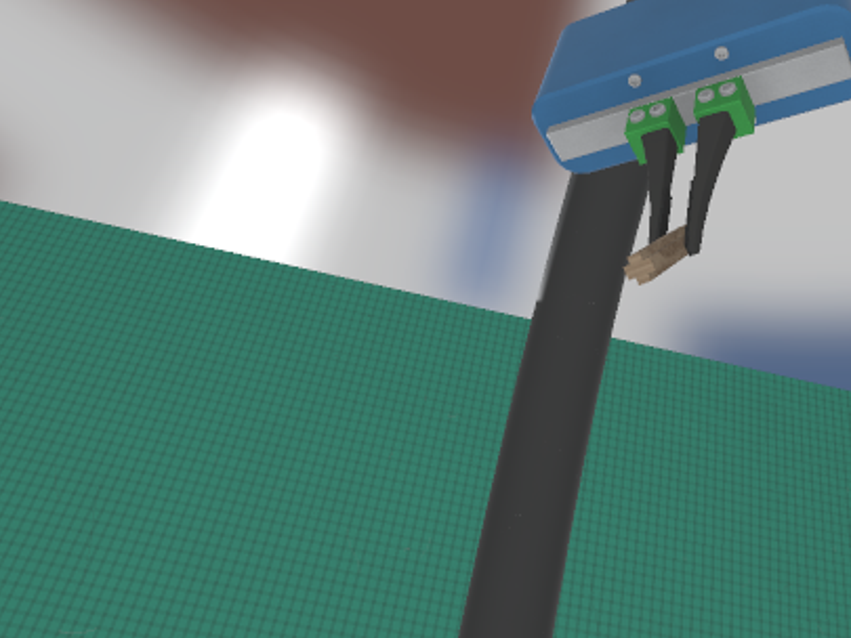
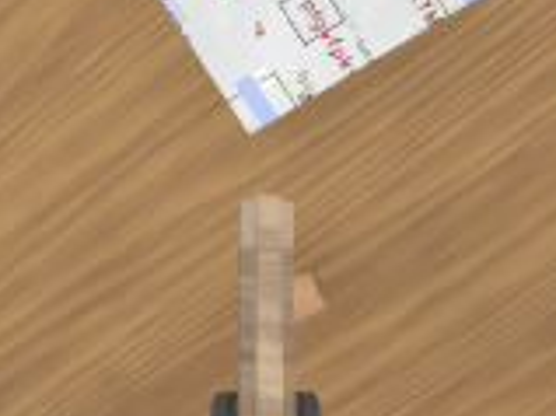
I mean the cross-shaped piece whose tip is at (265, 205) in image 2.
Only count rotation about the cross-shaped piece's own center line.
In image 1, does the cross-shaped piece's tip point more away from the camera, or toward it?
Toward

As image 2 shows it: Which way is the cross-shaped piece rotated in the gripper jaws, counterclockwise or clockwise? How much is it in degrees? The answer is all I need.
Clockwise, 8°

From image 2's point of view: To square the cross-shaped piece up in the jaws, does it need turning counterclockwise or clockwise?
Counterclockwise
